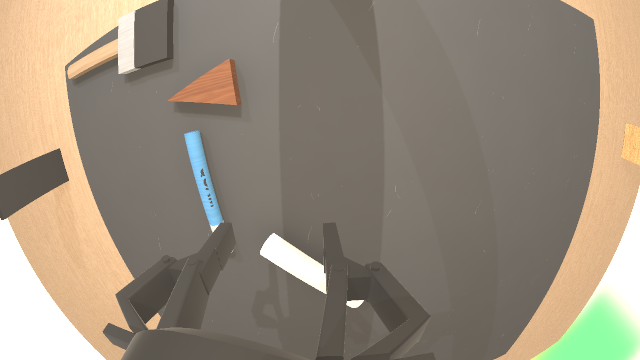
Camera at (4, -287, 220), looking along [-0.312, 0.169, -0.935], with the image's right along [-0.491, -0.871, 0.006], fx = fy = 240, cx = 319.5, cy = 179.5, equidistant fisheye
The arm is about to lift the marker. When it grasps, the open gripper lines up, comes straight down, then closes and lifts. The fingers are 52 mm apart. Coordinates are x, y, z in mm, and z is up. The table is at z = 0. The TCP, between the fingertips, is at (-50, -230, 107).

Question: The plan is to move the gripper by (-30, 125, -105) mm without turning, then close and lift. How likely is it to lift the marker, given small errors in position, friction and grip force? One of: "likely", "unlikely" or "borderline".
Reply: likely
